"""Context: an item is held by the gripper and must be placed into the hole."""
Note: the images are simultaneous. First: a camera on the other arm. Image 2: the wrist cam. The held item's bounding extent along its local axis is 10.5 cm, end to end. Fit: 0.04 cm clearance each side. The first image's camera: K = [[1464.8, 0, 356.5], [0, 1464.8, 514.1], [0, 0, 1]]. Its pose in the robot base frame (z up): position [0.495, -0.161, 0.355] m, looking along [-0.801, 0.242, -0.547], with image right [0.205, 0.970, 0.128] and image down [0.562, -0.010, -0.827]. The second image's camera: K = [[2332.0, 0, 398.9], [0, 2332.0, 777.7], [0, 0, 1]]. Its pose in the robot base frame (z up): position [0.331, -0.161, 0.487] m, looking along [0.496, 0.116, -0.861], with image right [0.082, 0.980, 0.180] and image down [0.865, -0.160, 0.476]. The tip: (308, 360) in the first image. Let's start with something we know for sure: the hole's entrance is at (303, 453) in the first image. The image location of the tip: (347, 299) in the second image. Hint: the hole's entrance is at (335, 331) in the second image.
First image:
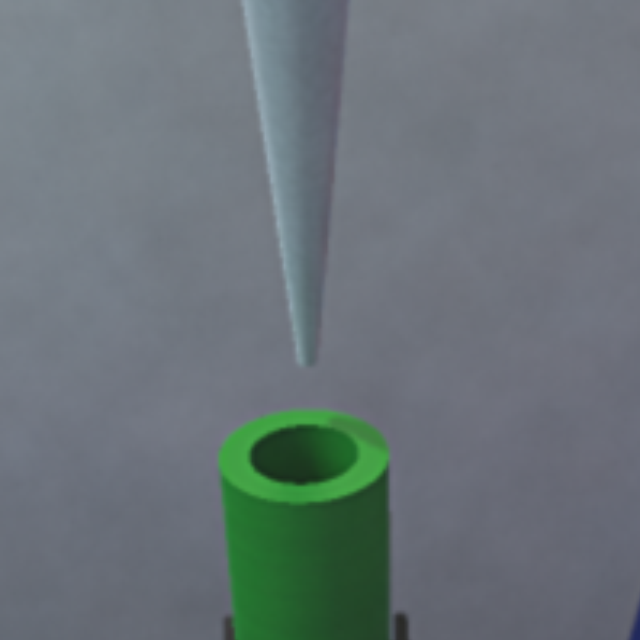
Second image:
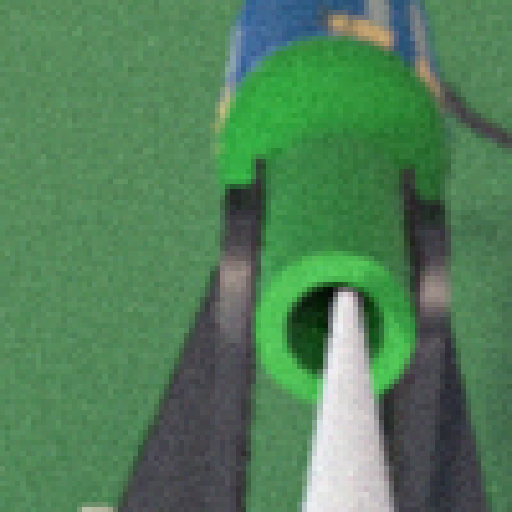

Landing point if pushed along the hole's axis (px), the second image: (346, 277)

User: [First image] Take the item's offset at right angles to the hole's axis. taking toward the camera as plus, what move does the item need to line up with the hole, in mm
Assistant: +4.8 mm

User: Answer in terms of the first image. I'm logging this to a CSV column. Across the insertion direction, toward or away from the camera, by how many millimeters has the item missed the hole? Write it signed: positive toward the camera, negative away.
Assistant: -4.8
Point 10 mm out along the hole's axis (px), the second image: (335, 370)
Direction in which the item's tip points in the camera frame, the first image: [0.00, 0.66, 0.75]
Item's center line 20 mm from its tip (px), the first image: (301, 150)

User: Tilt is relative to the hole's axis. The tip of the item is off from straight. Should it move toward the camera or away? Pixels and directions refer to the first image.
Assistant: toward
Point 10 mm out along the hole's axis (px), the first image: (298, 343)
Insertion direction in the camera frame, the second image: [-0.03, -0.50, 0.87]
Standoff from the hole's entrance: 5.8 mm
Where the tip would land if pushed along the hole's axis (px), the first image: (311, 422)
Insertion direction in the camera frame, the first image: [0.02, 0.82, 0.58]

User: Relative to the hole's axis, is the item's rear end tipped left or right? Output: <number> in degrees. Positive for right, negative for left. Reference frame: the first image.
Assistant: 0.6
